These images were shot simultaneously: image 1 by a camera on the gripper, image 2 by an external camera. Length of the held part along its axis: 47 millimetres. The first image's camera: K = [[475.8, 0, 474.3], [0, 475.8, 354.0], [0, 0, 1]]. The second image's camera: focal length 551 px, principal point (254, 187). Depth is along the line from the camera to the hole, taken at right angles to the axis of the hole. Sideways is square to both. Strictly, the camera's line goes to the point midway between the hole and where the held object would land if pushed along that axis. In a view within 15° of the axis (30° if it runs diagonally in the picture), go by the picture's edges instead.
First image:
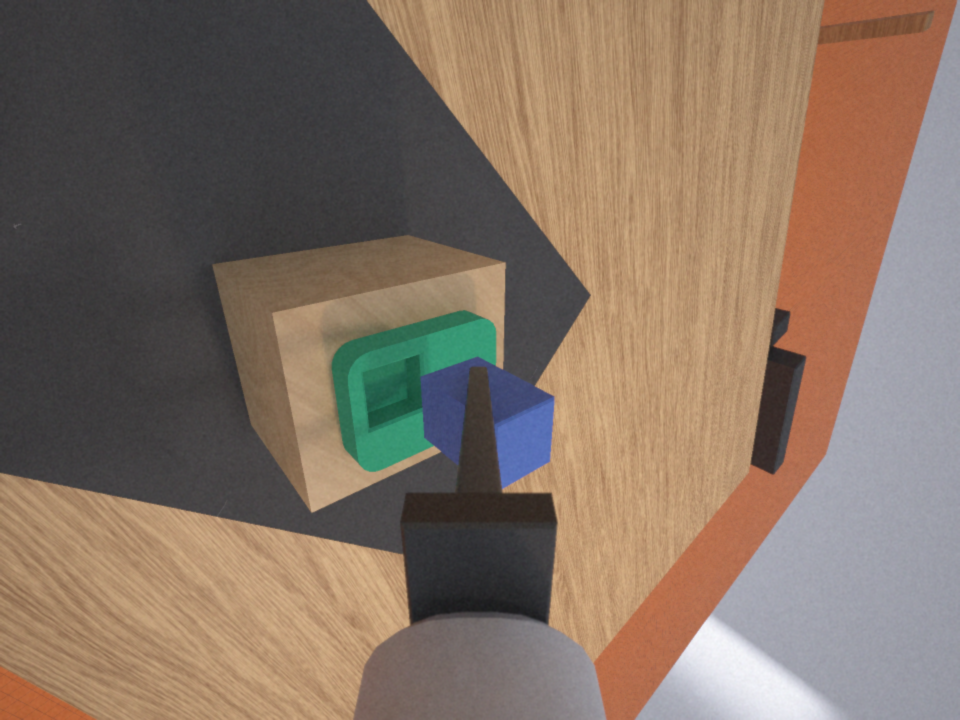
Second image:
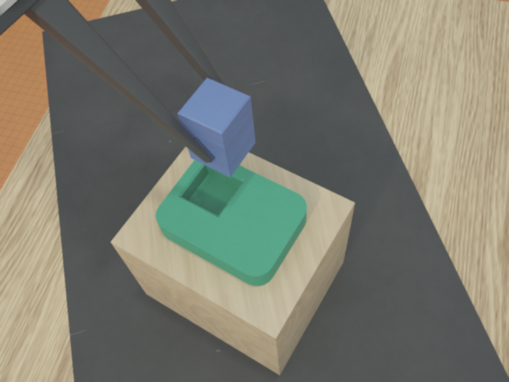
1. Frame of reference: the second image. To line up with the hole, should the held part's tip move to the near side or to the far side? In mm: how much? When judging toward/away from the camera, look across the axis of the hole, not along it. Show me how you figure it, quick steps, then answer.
The second image: leading end at (223, 151), hole at (211, 188)
The first image: leading end at (450, 395), hole at (396, 392)
Let g be the gap along the axis, d the offset away from the second image's camera, and s the offset to the right in the second image
s ≈ 12.9 mm
In the second image it looks 20.9 mm out along the axis: 0.52 g + 0.85 d - 0.03 s = 20.9
In the first image it looks 19.6 mm out along the axis: 0.64 g - 0.77 d - 0.05 s = 19.6
Solving: g = 35.6 mm, d = 3.3 mm
=> 3.3 mm to the near side
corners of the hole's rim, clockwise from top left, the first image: (364, 373), (420, 355), (424, 408), (370, 429)
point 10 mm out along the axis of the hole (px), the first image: (406, 400)
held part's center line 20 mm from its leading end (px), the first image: (479, 414)
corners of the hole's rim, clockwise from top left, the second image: (205, 162), (242, 180), (218, 215), (180, 195)
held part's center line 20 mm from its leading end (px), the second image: (219, 132)
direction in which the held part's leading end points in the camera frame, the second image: [0.06, 0.50, 0.86]
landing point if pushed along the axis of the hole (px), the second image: (229, 180)
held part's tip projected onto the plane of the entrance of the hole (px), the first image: (407, 367)
